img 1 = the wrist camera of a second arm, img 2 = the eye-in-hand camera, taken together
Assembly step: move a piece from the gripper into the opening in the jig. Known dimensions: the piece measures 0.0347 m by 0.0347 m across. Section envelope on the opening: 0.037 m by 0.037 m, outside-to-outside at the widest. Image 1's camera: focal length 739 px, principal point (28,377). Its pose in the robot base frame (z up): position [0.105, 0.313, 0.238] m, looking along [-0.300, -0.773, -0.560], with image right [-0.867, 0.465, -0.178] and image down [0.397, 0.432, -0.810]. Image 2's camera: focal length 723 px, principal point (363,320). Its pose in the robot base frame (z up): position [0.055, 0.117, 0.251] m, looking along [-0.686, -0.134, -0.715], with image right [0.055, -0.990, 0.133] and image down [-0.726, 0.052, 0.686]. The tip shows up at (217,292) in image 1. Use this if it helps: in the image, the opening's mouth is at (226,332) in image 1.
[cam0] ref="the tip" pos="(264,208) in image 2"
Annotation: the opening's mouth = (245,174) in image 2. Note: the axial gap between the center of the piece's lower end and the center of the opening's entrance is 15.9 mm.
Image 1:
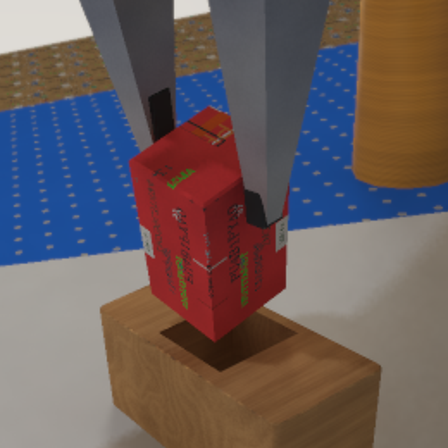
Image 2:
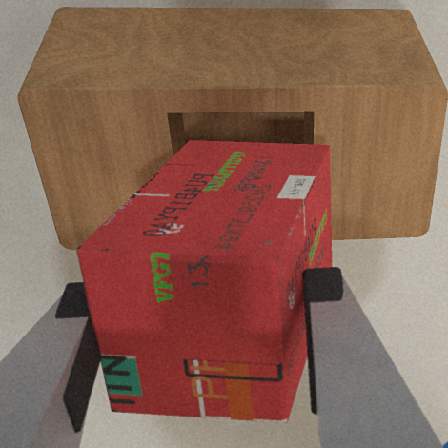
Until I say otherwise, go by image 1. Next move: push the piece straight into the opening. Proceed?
No. Tilt the piece's back end 19° away from the viewer, pivoting on its tip. Roll it 3° clockwise, as seen from its back end. Move the piece 3 mm to the right and 4 mm toward the viewer. Then slide it straight in.
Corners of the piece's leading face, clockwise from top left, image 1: (155,294), (218,248), (282,290), (215,341)
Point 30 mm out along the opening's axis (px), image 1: (223,263)
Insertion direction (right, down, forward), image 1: [0.18, 0.81, 0.56]
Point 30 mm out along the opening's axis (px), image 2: (247,241)
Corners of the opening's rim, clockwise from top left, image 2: (166,113), (313,111), (313,227), (183,232)
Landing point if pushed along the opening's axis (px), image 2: (262,174)
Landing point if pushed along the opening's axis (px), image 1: (218,328)
